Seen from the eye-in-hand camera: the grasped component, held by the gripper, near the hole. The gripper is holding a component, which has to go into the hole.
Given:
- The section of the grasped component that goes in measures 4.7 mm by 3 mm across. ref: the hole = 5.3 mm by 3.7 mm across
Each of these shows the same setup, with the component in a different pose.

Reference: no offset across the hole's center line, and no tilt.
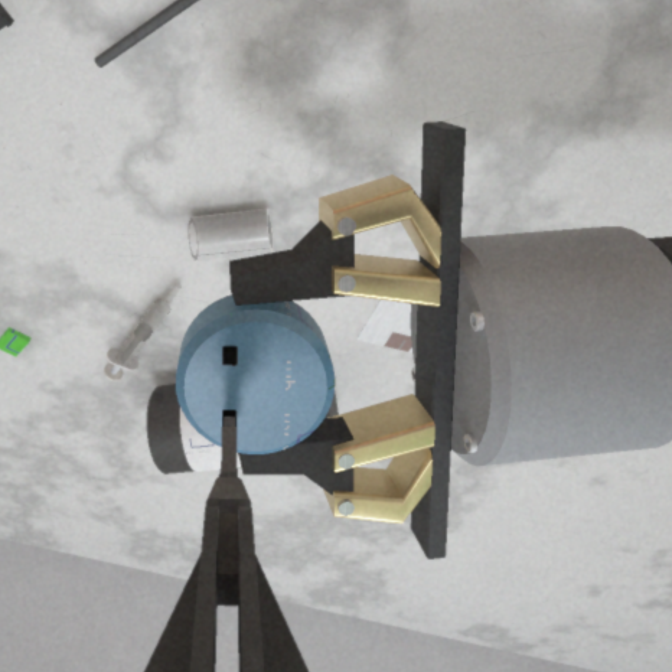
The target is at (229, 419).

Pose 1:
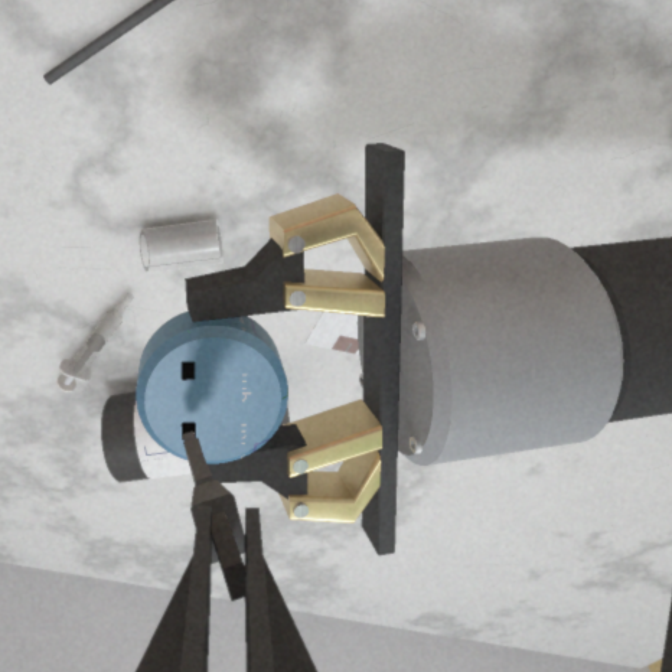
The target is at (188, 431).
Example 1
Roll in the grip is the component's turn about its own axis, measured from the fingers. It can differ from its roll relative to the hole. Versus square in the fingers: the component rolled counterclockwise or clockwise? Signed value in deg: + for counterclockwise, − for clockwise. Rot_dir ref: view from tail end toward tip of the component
14

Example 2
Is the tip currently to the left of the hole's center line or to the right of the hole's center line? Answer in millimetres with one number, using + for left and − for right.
0

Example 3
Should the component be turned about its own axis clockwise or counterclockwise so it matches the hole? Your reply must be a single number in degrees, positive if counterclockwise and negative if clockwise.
-13

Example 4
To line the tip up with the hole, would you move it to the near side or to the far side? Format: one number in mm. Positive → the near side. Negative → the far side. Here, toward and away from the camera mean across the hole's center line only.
-3

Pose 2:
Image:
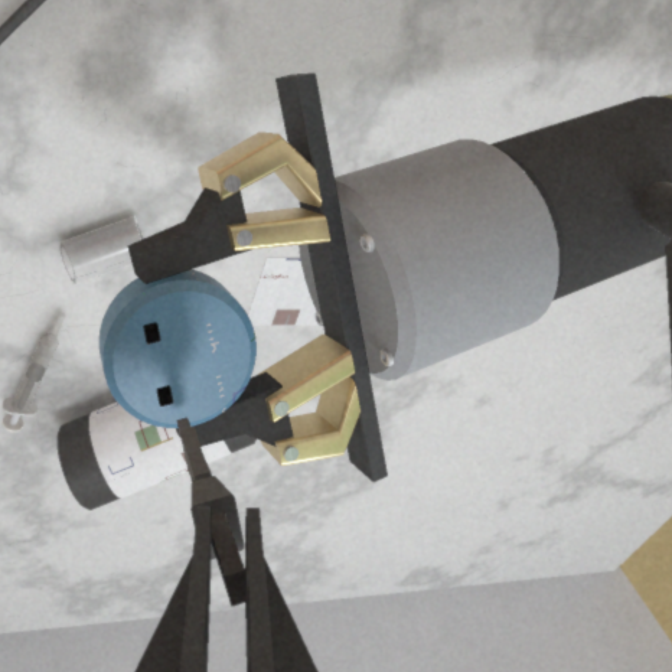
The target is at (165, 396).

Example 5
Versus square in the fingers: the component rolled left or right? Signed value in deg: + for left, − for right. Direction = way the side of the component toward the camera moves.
10

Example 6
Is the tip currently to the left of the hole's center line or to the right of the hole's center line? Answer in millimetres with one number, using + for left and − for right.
-1

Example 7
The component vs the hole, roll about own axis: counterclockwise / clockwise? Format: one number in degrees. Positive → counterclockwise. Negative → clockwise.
1

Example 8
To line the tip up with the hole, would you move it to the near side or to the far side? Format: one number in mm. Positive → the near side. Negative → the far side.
6

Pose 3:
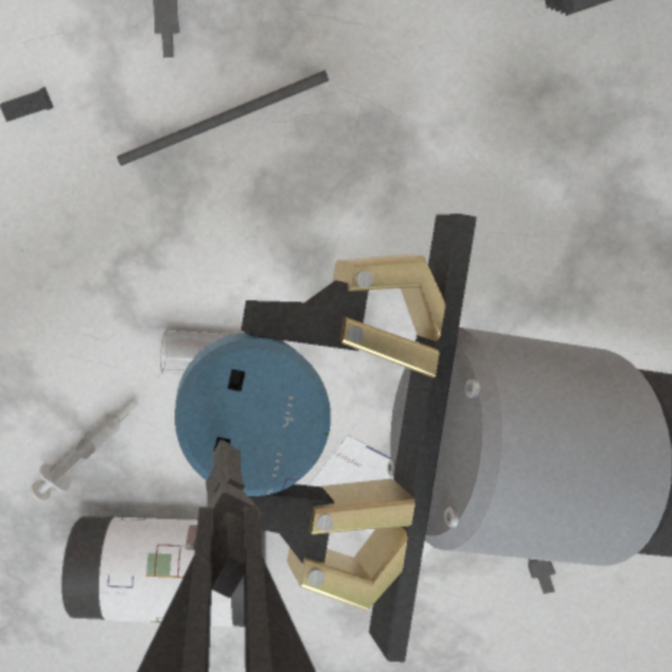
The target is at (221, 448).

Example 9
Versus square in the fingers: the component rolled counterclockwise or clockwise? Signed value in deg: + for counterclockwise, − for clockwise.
-28

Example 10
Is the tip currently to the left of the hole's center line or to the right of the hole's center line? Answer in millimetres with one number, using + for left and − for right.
0

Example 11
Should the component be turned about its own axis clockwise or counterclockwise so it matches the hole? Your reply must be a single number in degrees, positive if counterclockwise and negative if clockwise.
16

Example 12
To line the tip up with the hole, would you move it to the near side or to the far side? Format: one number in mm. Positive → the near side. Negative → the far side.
0

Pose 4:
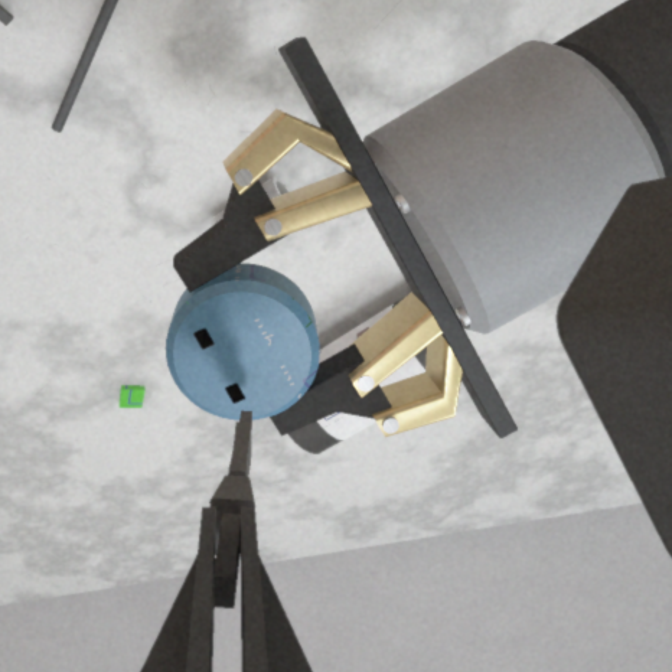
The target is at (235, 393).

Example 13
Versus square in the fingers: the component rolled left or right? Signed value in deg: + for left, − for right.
0

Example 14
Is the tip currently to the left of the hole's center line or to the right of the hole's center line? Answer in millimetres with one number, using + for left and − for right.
-3

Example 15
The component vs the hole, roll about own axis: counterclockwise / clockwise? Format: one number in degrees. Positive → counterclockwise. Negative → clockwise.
-28

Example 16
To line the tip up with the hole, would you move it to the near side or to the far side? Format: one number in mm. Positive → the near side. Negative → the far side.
1

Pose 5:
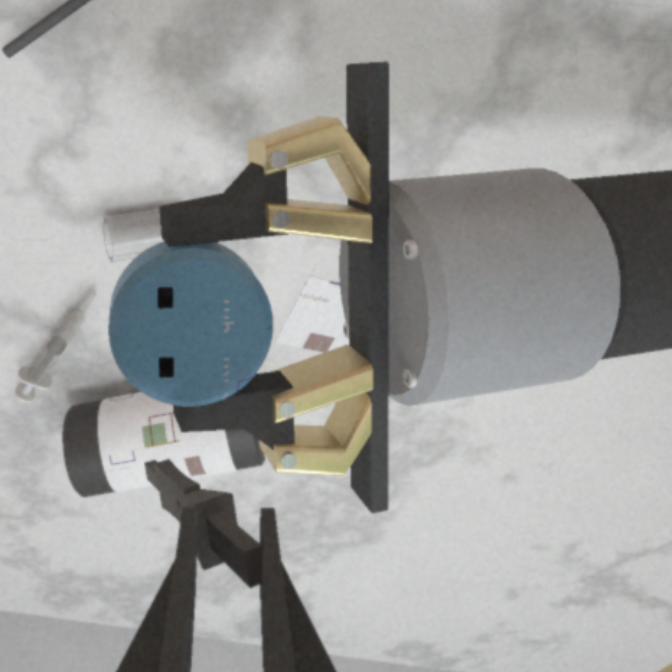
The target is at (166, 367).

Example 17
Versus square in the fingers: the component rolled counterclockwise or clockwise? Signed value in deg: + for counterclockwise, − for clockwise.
10

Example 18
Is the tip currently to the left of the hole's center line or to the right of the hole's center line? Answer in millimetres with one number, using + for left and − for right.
6

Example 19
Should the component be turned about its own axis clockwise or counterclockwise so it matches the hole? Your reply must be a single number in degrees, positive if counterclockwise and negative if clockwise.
-7

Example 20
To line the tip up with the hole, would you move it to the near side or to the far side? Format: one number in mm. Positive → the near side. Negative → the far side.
26
